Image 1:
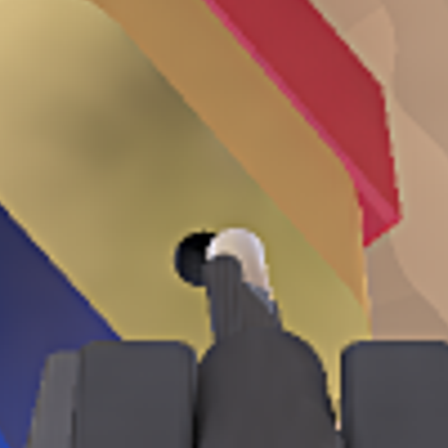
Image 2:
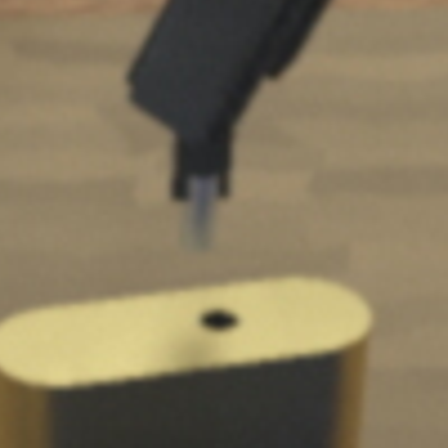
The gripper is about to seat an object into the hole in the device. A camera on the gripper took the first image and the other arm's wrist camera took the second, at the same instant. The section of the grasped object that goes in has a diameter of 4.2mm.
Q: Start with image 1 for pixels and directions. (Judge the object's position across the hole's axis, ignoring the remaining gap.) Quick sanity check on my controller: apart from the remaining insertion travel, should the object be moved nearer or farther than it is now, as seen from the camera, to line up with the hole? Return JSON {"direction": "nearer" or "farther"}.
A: {"direction": "farther"}
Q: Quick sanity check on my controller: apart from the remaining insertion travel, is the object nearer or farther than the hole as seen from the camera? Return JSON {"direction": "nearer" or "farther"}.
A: {"direction": "nearer"}
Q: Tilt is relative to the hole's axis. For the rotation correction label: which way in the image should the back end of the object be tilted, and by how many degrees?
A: Left, 5°
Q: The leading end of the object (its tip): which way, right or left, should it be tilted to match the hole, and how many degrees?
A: Right, 5°
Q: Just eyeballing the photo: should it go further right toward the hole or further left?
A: It should go further left.
